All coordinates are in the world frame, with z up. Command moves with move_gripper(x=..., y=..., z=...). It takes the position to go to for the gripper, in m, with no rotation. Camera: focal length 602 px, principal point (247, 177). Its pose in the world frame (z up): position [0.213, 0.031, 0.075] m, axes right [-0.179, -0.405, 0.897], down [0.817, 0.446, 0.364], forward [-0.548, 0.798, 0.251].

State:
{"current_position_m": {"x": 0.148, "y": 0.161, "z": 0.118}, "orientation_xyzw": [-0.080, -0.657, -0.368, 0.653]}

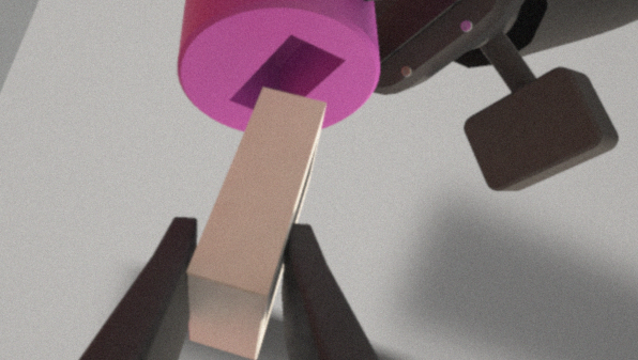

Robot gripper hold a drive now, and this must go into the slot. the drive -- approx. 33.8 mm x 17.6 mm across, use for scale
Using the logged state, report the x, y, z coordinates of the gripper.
{"x": 0.148, "y": 0.161, "z": 0.118}

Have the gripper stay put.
move_gripper(x=0.148, y=0.161, z=0.118)
